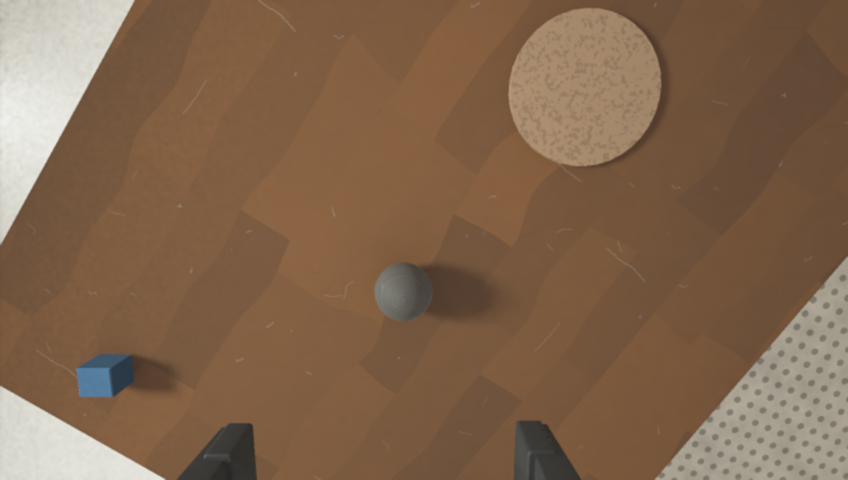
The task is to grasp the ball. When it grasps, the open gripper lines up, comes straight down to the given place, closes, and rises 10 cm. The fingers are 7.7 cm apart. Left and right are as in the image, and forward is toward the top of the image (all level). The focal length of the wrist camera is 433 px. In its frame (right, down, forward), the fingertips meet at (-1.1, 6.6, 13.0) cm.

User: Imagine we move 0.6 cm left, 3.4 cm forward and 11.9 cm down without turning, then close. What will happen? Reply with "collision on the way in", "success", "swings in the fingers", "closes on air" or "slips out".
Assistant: slips out
